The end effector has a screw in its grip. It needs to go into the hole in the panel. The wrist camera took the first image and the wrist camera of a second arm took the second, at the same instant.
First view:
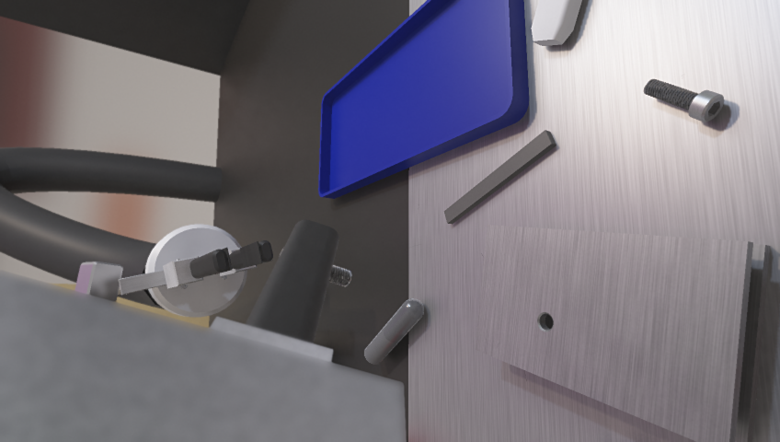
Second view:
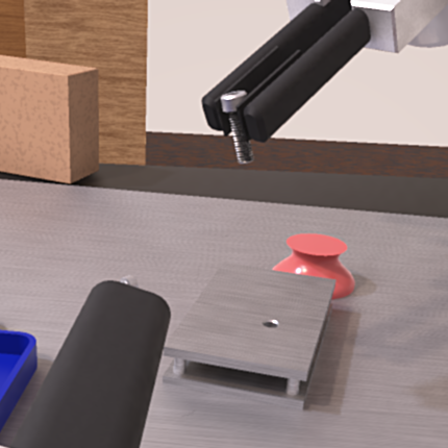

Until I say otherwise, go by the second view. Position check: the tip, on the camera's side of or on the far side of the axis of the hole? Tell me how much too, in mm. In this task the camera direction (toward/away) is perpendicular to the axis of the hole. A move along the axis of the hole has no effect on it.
Camera's side, 22.9 mm
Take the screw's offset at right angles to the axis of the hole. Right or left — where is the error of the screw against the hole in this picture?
Left
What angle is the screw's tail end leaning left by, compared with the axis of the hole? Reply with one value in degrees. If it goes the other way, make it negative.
15
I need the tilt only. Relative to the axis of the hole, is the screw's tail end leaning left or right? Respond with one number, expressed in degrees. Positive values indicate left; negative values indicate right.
15
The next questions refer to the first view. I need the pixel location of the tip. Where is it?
[347, 278]
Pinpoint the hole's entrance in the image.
[545, 321]
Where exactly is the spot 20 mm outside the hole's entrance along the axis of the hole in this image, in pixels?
[510, 323]
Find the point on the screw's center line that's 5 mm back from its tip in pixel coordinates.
[334, 274]
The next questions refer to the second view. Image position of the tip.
[246, 161]
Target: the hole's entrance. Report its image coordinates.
[270, 323]
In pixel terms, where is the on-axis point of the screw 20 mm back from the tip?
[235, 105]
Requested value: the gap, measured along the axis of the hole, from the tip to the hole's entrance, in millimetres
75.9 mm
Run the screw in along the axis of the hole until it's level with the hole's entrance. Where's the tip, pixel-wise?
[232, 345]
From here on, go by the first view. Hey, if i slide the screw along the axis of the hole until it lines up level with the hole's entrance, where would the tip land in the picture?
[499, 283]
